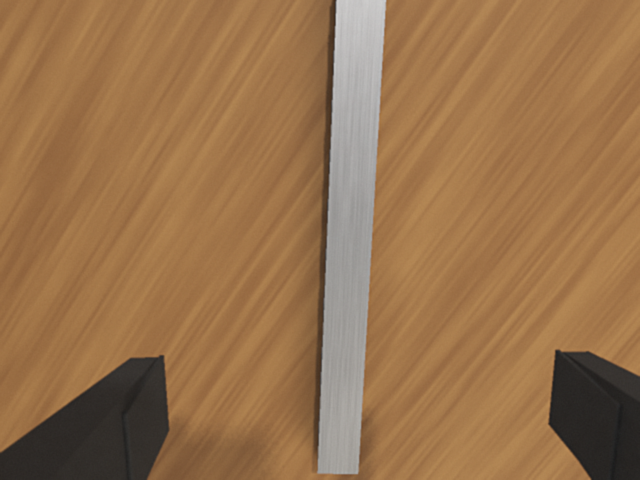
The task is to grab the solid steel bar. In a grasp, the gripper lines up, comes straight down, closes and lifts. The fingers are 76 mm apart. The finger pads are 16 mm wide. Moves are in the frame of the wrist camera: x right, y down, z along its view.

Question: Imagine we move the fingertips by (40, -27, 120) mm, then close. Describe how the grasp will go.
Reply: A finger hits the solid steel bar on the way in.

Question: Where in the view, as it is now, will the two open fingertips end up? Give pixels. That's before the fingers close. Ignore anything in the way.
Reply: (344, 247) and (521, 245)

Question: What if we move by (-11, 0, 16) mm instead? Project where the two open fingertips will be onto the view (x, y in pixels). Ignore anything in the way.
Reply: (138, 372) and (471, 367)

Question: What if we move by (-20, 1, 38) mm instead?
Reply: (135, 354) and (415, 350)

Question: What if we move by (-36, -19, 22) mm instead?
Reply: (42, 287) and (361, 283)

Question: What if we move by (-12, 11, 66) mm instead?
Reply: (191, 368) and (425, 364)

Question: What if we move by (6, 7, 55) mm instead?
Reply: (241, 361) and (492, 358)
